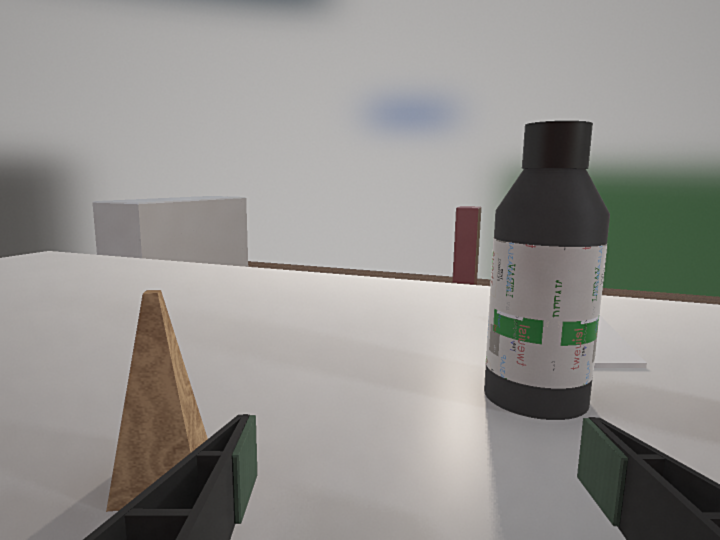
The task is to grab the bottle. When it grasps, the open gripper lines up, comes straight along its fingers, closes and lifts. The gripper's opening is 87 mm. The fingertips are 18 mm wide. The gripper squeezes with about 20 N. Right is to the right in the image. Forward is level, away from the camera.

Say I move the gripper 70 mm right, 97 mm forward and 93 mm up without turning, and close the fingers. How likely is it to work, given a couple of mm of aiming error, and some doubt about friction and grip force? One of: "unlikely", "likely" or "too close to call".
too close to call
